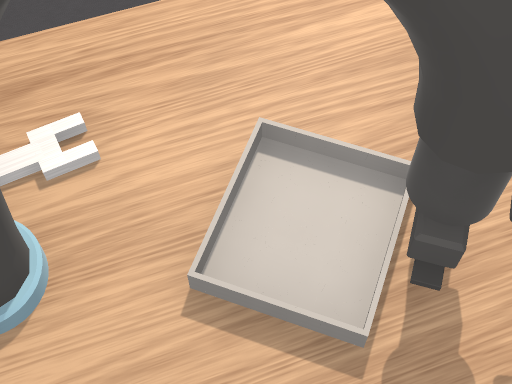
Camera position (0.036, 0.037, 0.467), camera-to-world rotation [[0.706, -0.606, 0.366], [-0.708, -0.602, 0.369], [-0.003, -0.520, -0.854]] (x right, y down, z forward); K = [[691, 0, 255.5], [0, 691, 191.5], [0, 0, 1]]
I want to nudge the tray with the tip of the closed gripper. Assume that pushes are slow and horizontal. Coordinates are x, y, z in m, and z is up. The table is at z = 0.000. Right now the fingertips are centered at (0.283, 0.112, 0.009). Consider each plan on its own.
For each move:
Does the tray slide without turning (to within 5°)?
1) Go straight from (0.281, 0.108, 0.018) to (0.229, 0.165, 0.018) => No.
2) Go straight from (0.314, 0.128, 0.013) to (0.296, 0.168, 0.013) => No.
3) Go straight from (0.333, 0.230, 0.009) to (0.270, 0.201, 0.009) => Yes.
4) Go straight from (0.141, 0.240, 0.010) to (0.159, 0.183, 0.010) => No.
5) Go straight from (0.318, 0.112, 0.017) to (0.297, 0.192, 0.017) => No.
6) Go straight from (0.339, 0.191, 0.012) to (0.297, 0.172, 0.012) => No.
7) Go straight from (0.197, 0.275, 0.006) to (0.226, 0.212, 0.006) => Yes.
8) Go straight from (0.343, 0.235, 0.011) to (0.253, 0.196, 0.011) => Yes.
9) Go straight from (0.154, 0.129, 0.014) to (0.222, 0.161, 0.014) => No.
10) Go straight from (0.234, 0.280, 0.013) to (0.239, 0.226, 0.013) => Yes.
